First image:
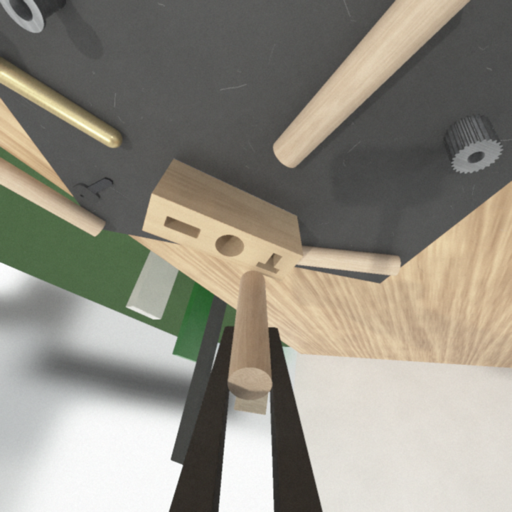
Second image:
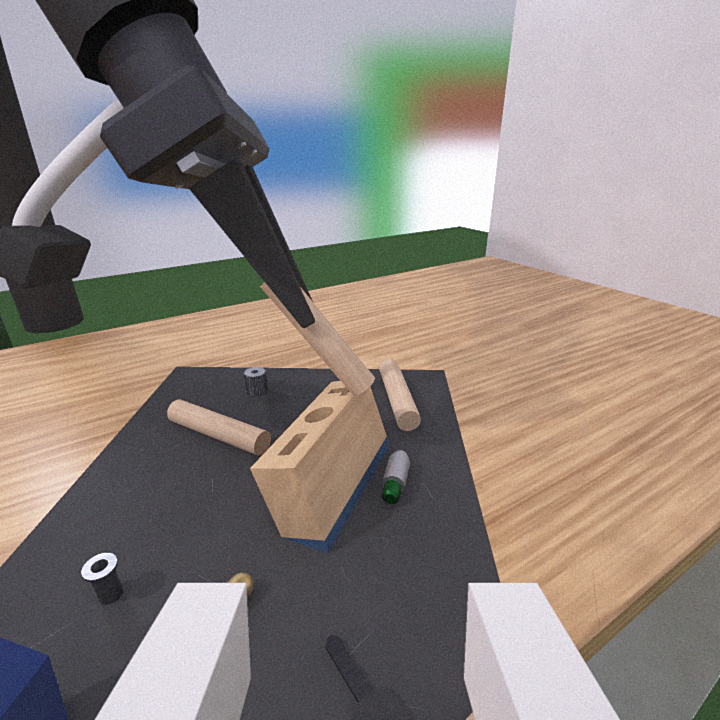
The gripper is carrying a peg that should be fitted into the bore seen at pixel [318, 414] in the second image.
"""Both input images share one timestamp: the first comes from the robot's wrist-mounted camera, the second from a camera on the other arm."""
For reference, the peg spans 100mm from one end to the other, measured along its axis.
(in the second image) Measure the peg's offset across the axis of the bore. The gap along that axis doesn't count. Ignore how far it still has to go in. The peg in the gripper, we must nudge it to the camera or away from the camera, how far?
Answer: To the camera, 12.8 mm.
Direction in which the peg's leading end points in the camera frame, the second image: [0.61, 0.74, 0.27]
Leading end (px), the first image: (252, 281)
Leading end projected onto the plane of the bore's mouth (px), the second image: (365, 390)
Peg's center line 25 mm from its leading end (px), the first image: (252, 298)
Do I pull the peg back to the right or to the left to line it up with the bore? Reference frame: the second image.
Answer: left
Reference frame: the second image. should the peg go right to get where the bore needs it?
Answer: no
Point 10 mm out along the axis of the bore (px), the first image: (228, 255)
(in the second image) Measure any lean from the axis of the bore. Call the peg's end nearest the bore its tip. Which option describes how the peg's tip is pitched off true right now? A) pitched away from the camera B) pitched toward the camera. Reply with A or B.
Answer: B
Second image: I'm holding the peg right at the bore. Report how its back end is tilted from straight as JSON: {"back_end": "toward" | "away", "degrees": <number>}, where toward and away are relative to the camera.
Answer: {"back_end": "away", "degrees": 4}
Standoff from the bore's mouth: 3.8 mm
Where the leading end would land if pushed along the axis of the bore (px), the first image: (252, 278)
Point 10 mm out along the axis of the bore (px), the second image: (314, 402)
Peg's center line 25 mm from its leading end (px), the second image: (342, 360)
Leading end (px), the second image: (363, 385)
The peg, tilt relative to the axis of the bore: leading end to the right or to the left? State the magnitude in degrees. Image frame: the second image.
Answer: Right, 20 degrees
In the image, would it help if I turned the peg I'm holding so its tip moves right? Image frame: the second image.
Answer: No
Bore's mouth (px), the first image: (229, 246)
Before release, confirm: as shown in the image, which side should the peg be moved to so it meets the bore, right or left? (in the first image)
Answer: Left
